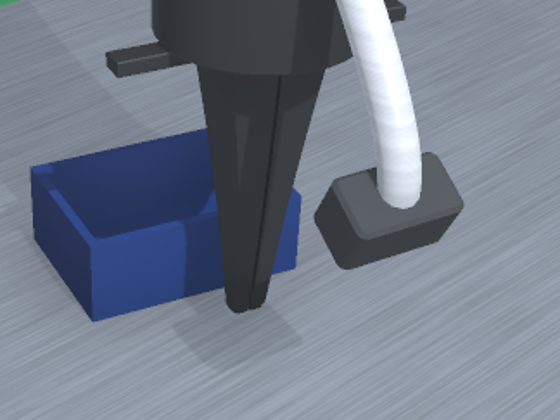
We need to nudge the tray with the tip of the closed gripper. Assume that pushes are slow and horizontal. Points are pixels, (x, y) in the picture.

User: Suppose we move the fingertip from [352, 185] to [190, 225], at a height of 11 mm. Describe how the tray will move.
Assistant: It slides along with almost no turn.

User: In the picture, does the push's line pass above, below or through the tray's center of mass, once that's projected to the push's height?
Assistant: Through it

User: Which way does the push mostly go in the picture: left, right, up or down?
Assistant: left
